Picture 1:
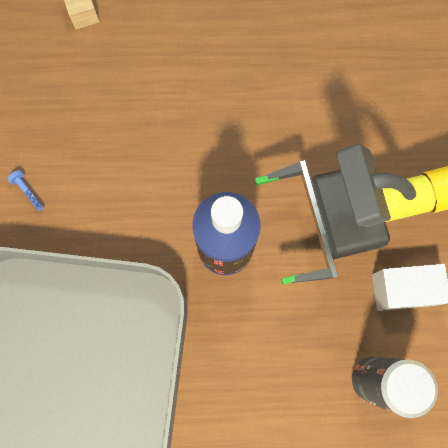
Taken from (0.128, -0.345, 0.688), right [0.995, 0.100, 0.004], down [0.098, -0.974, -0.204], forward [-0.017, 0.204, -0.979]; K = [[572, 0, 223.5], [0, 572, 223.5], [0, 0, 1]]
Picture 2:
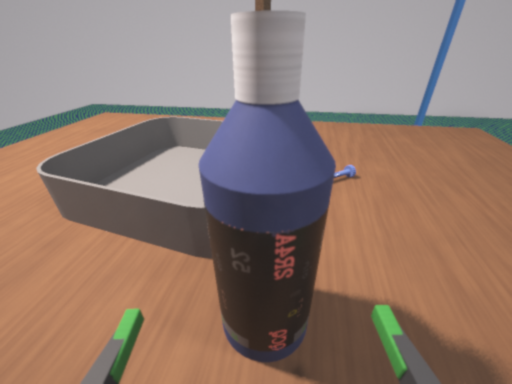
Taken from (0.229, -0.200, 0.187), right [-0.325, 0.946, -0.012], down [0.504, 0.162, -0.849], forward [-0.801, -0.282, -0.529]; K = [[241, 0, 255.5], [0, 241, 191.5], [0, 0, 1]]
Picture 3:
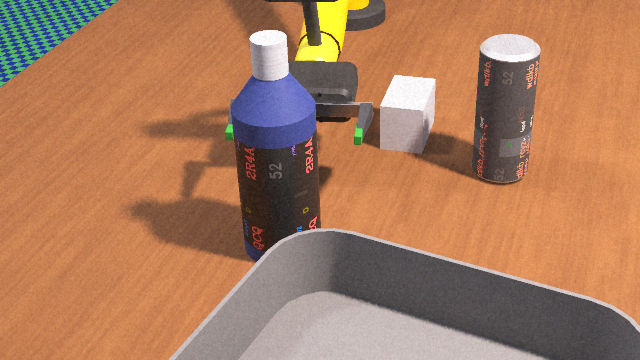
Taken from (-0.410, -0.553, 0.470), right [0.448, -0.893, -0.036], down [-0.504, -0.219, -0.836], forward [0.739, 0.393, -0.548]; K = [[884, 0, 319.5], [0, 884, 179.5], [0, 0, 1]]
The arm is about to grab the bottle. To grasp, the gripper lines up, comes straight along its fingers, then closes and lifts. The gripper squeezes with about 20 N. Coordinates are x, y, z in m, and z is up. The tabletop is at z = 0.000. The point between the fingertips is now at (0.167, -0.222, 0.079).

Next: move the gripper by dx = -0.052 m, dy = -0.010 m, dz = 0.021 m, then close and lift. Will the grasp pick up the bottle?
Yes.

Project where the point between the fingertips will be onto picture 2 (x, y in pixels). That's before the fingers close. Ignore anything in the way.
(269, 209)

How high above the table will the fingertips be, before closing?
0.100 m

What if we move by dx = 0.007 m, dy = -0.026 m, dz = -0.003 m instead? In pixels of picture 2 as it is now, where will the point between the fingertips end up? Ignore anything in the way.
(202, 312)

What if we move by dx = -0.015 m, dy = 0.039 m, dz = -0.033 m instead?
(334, 344)
